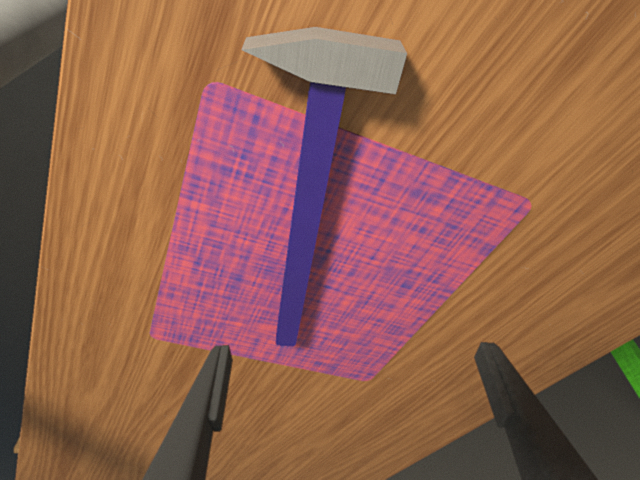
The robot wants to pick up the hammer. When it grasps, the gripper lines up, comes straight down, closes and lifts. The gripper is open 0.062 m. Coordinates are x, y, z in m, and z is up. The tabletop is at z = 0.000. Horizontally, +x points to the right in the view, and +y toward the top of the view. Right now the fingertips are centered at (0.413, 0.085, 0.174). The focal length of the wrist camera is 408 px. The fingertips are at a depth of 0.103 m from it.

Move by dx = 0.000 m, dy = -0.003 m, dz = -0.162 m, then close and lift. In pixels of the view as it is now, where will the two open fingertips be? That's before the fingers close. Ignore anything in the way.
(275, 99) and (387, 99)

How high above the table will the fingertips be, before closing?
0.012 m

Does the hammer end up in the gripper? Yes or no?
Yes

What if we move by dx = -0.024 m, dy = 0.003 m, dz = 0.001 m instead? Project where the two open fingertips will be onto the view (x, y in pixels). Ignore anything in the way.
(130, 347) and (384, 344)

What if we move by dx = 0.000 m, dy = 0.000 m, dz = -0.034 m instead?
(247, 257) and (444, 255)
